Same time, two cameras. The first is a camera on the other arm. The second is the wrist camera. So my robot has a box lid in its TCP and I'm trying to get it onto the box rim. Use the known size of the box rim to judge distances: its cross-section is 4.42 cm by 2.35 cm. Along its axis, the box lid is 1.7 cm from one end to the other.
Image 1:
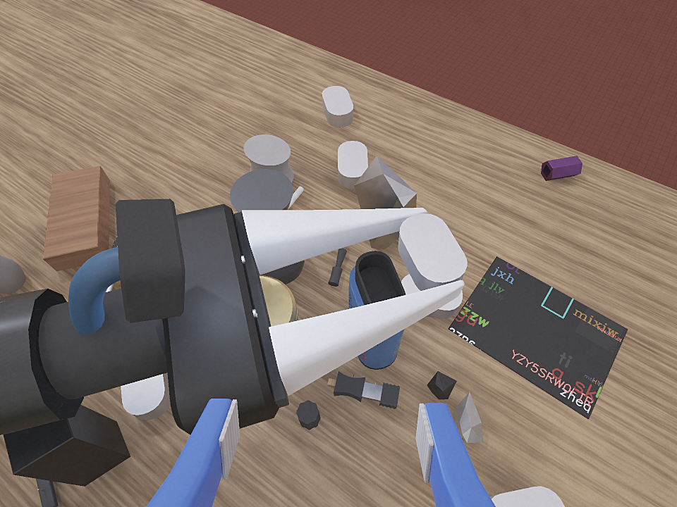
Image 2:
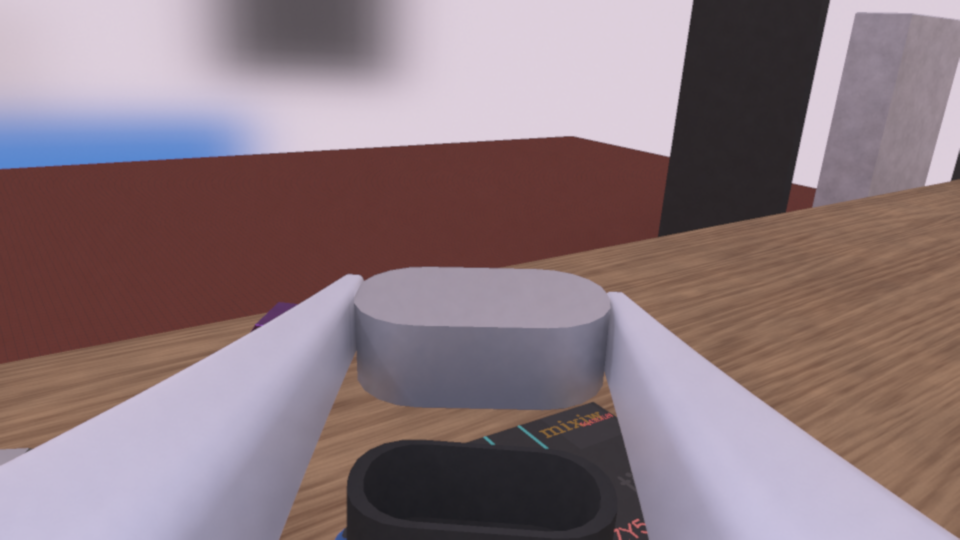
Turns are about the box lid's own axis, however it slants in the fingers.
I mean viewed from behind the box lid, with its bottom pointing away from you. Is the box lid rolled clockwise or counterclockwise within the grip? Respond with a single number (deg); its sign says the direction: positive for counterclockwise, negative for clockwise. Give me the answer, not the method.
1.9

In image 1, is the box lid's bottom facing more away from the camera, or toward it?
Away

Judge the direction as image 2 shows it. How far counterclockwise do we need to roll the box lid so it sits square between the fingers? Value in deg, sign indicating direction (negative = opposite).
-1.9

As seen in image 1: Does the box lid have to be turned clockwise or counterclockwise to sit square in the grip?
Clockwise

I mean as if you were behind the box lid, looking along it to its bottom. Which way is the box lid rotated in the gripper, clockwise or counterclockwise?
Counterclockwise
